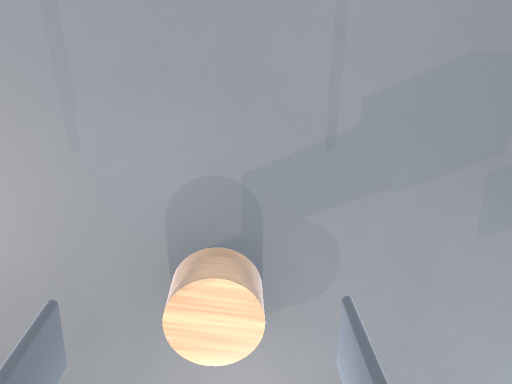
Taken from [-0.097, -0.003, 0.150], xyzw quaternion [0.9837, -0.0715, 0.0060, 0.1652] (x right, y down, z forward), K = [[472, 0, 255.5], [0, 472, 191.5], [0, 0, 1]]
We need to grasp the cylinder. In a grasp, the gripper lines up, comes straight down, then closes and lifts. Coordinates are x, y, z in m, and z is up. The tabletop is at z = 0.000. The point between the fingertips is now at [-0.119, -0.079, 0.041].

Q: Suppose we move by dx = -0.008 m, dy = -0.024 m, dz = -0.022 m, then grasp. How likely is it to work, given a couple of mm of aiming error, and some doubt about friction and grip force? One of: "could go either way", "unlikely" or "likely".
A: could go either way
